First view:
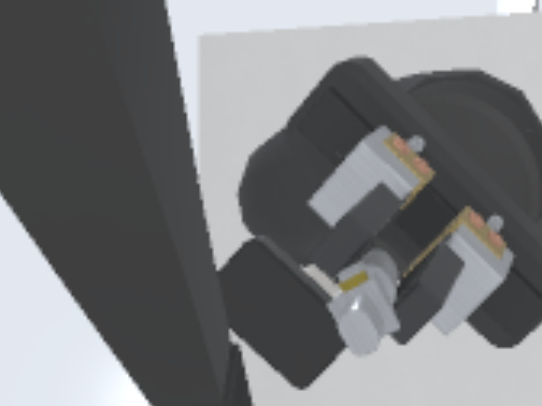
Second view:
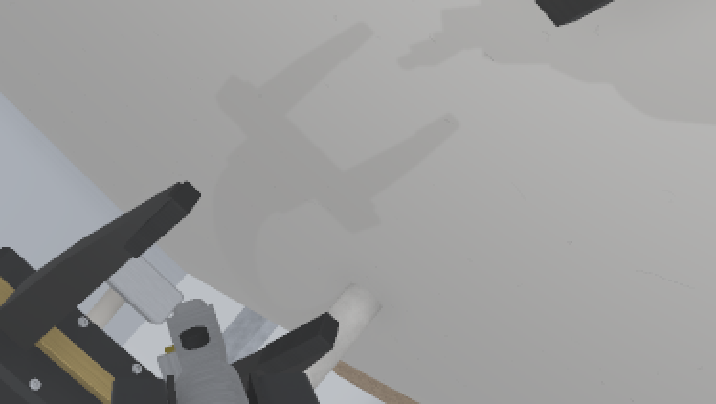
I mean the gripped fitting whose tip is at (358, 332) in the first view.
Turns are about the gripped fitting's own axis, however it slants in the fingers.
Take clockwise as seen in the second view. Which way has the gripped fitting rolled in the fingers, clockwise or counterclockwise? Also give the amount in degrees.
18° counterclockwise
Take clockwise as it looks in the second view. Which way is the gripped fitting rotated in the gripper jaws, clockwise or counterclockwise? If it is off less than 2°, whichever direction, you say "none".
Counterclockwise
